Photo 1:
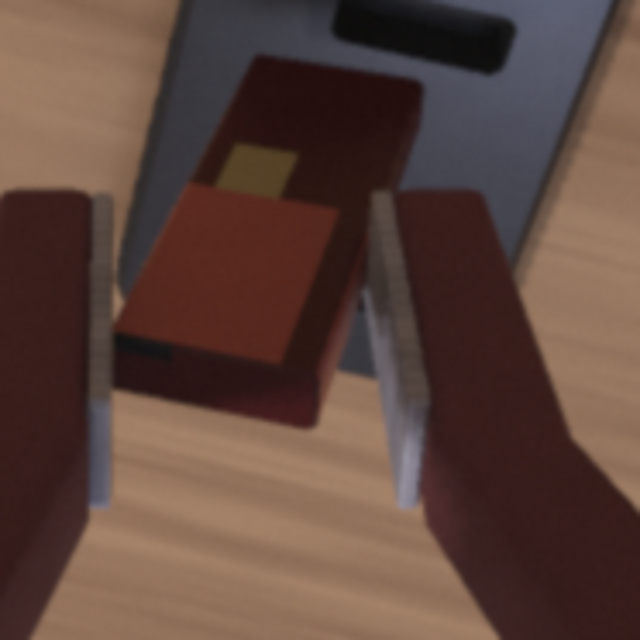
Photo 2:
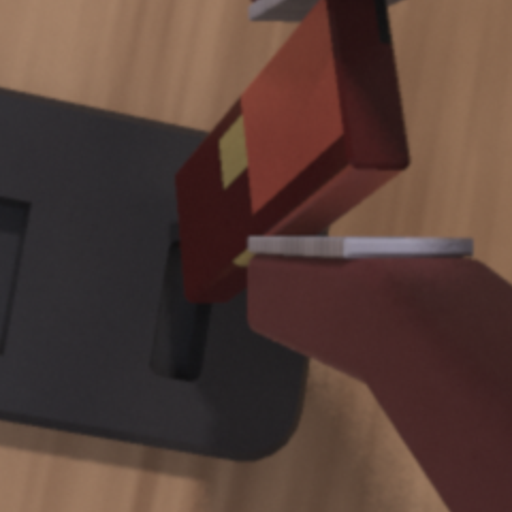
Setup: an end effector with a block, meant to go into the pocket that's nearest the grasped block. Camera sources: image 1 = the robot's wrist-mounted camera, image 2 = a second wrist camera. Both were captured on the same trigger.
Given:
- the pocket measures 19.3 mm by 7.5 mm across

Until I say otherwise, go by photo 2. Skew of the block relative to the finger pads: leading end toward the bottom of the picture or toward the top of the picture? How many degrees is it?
down, 17 degrees
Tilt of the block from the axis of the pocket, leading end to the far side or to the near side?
near side
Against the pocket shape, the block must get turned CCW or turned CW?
CW
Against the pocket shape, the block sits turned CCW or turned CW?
CCW
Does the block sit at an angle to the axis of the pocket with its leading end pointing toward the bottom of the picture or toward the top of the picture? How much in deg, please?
down, 10 degrees
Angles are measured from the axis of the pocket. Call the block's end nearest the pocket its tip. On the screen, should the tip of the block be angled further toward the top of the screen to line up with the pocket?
Yes
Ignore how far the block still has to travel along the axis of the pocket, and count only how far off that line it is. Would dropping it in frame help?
Yes
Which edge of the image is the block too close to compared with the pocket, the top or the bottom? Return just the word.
top
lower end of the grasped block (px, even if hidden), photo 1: (336, 89)
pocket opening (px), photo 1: (423, 30)
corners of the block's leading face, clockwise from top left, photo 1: (257, 54), (421, 80), (417, 125), (255, 98)
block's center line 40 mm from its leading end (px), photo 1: (239, 315)
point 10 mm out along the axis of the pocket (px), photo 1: (425, 79)
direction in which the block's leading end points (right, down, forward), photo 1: [0.30, -0.47, 0.83]
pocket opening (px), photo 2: (184, 310)
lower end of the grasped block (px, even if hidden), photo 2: (201, 236)
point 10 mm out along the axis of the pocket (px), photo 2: (205, 306)
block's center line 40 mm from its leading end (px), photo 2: (326, 116)
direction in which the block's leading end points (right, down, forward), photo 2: [-0.20, 0.30, 0.93]
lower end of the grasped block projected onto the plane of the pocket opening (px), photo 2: (177, 245)
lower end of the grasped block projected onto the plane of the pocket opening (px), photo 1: (338, 31)
